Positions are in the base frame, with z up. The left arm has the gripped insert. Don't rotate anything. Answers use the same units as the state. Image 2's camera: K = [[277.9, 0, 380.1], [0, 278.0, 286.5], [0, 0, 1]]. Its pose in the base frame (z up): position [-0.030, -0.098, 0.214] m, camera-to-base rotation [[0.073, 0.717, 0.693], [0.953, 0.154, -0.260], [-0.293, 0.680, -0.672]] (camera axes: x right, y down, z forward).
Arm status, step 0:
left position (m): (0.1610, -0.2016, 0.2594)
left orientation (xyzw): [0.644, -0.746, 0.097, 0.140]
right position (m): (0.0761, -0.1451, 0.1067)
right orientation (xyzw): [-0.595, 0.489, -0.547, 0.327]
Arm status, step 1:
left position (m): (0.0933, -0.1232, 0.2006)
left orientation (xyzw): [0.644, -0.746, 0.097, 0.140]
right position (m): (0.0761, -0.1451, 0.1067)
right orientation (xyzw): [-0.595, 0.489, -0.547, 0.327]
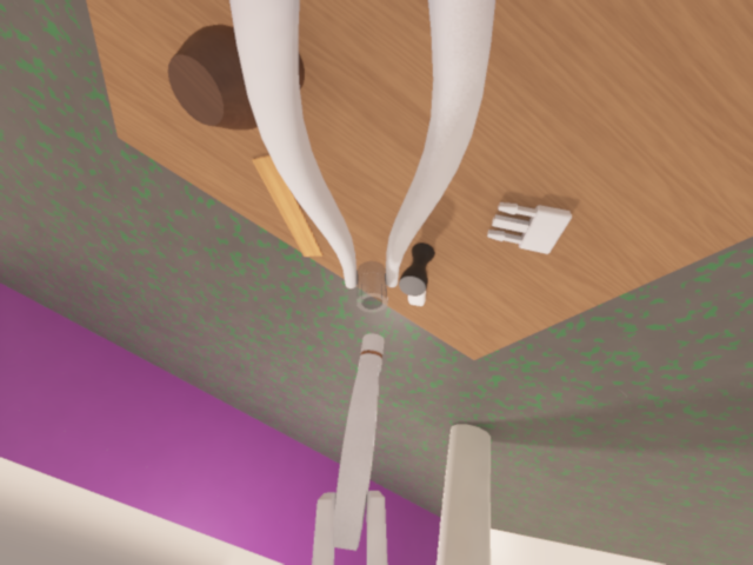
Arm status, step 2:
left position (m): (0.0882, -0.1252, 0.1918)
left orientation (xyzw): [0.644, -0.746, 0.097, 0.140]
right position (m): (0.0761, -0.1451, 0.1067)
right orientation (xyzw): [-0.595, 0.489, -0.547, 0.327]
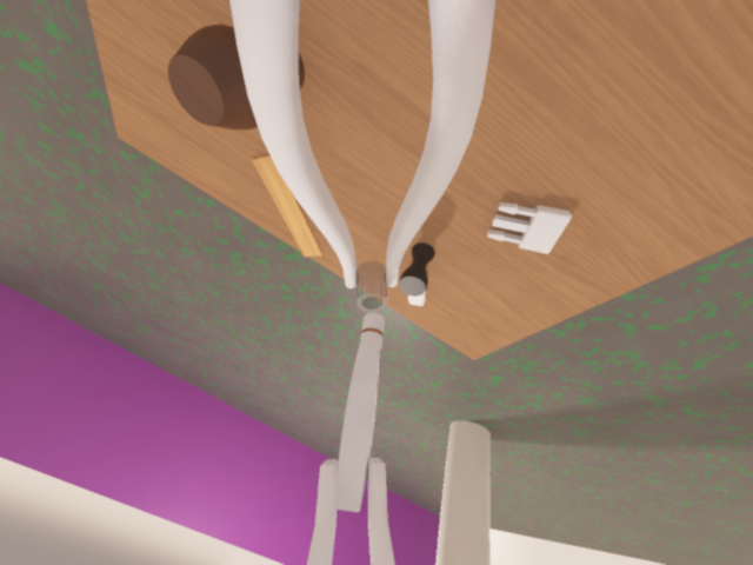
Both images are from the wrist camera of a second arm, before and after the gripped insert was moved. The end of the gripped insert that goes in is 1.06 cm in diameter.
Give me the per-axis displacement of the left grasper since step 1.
(-0.0051, -0.0020, -0.0088)
